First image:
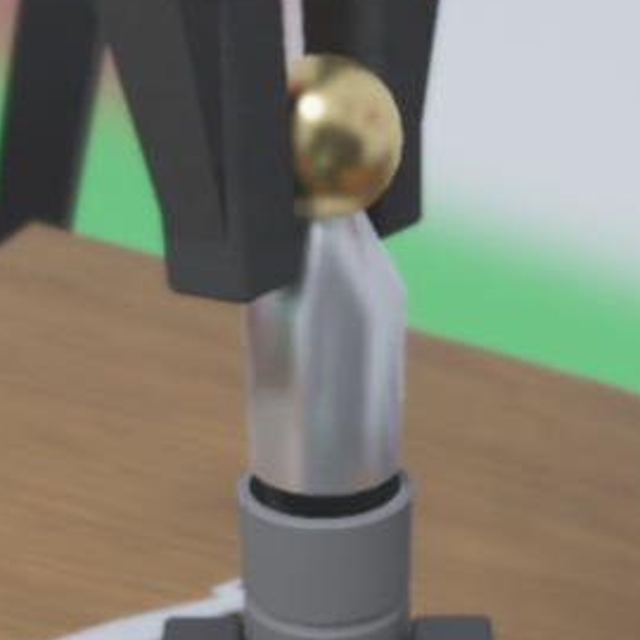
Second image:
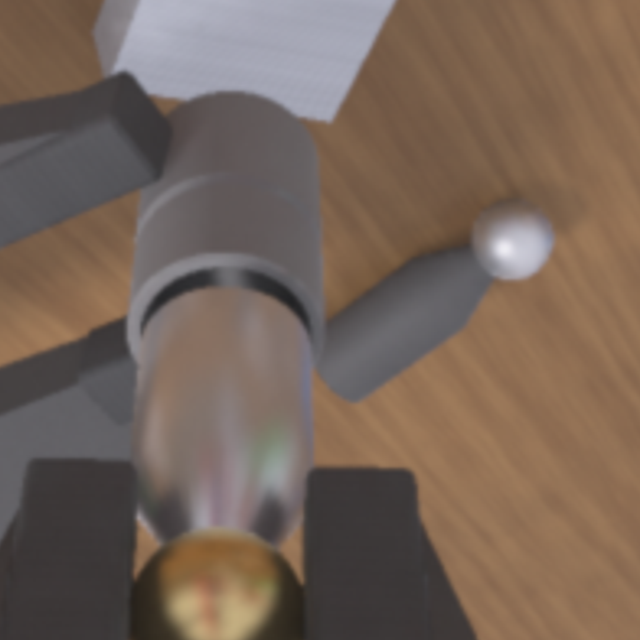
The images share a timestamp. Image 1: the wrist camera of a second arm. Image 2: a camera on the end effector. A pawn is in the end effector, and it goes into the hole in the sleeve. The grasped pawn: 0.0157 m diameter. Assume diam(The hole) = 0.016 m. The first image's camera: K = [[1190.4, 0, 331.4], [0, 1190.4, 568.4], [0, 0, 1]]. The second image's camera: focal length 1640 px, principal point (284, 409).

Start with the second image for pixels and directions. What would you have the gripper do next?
It's lined up and straight, so push it straight in.
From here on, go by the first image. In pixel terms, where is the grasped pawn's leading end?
(324, 463)
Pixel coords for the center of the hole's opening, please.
(324, 482)
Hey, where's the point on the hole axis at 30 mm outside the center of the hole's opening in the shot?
(320, 190)
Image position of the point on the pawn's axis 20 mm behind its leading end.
(323, 274)
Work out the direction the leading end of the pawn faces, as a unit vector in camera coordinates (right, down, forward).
[0.00, 0.85, 0.52]
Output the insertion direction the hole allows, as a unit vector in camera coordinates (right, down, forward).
[0.01, 0.86, 0.52]
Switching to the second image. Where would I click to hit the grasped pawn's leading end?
(225, 350)
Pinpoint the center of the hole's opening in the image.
(226, 335)
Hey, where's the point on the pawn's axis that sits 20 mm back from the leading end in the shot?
(220, 504)
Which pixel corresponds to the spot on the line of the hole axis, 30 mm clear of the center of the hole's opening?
(218, 571)
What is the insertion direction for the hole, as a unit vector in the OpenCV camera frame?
[-0.01, -0.66, 0.75]
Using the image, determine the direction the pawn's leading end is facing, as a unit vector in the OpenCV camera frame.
[-0.01, -0.67, 0.74]
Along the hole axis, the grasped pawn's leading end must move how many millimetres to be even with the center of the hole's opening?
2.2 mm
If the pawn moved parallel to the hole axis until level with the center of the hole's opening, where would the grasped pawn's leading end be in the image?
(226, 335)
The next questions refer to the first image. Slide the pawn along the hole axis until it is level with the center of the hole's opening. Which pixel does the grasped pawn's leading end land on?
(324, 482)
